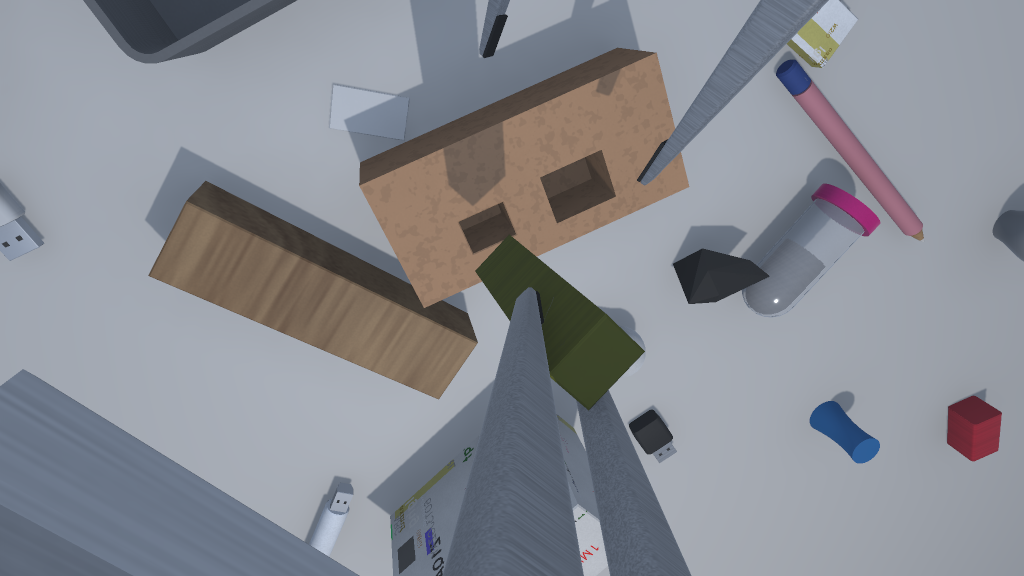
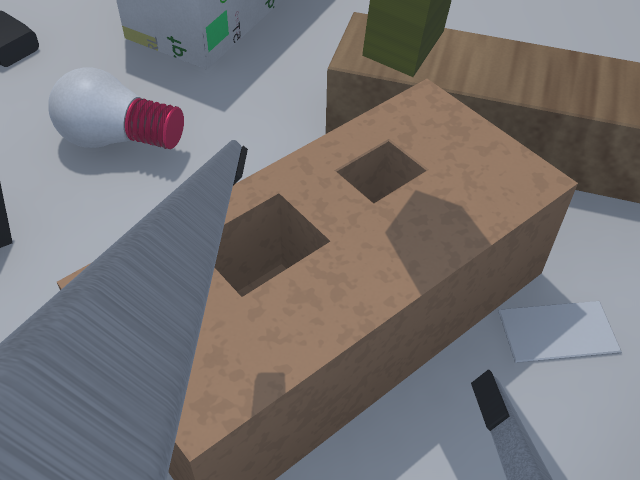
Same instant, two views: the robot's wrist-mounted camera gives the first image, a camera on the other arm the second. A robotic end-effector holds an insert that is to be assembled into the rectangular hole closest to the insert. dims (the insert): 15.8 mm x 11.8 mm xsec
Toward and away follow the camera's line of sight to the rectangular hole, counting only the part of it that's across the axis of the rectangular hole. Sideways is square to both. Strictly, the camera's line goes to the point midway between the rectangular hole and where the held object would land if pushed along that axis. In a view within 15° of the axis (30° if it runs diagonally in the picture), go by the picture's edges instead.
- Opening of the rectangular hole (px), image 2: (381, 170)
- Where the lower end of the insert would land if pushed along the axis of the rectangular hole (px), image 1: (483, 227)

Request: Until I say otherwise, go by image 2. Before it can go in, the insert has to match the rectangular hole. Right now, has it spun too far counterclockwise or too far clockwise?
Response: counterclockwise
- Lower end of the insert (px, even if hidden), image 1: (504, 264)
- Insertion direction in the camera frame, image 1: [-0.22, -0.41, 0.89]
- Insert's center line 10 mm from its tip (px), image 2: (410, 8)
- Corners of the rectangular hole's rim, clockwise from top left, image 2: (336, 170), (388, 140), (426, 169), (373, 202)

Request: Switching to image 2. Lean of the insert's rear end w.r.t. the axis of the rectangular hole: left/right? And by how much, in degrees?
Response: Right, 3 degrees

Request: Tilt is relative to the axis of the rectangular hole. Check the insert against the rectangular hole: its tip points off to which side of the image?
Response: Left

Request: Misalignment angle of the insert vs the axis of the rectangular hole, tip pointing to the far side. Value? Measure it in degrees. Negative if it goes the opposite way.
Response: 8
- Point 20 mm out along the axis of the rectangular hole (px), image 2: (388, 108)
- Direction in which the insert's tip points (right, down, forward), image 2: [-0.05, 0.52, 0.85]
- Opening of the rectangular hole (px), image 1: (488, 228)
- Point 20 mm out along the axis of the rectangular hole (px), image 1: (498, 246)
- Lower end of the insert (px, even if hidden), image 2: (403, 45)
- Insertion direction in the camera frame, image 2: [-0.01, 0.64, 0.77]
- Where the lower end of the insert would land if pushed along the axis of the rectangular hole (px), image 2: (388, 170)
